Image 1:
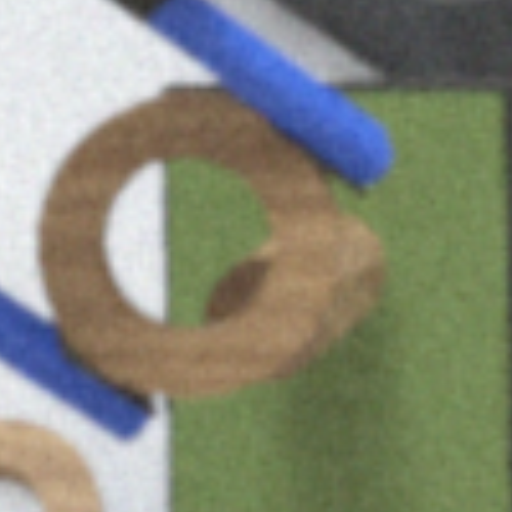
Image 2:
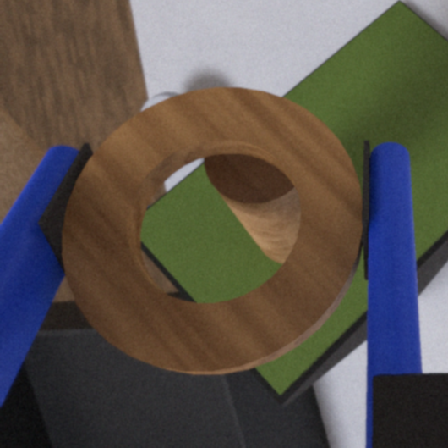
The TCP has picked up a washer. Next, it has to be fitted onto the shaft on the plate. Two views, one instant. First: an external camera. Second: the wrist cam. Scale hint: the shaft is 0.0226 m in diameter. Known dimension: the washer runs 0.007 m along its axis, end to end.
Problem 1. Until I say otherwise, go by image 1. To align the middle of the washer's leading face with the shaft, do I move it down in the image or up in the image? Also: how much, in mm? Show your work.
Leading end at [194, 240], shaft at [264, 319]
Gap along the axis ≈ 7.5 mm
Pushed straight on, it lands at [204, 234]
Its miss has a component of 85.1 px up in the image
Scale that way ≈ 5.47 px/mm
Offset = 85.1 / 5.47 = 15.6 mm
=> Down, 15.6 mm
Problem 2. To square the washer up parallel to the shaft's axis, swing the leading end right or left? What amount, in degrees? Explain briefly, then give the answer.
Leading end at [194, 240]
10 mm back along its center line: [180, 249]
If it were straight, that would be at [180, 249]
The difference has a component of 0.8 px right
At about 5.56 px/mm, that's 0.8 / 5.56 = 0.1 mm
Its tail end leans asin(0.1 / 10) = 1° that way, so its leading end points left
=> Right, 1°
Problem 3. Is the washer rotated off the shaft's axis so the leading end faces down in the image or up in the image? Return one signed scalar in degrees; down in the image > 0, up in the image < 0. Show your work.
Leading end at [194, 240]
10 mm back along its center line: [180, 249]
If it were straight, that would be at [180, 249]
The difference has a component of 0.4 px down in the image
At about 5.63 px/mm, that's 0.4 / 5.63 = 0.1 mm
Its tail end leans asin(0.1 / 10) = 1° that way, so its leading end points up in the image
=> -1
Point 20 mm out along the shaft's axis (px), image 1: [237, 340]
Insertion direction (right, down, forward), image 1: [0.05, 0.00, 1.00]
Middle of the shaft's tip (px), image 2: [257, 154]
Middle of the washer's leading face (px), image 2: [223, 228]
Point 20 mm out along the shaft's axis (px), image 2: [235, 110]
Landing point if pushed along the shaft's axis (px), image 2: [232, 238]
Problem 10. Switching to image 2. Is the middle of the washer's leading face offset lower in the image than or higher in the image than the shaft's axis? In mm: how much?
Lower, 18.7 mm
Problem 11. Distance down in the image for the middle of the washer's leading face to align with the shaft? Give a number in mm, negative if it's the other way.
-18.7
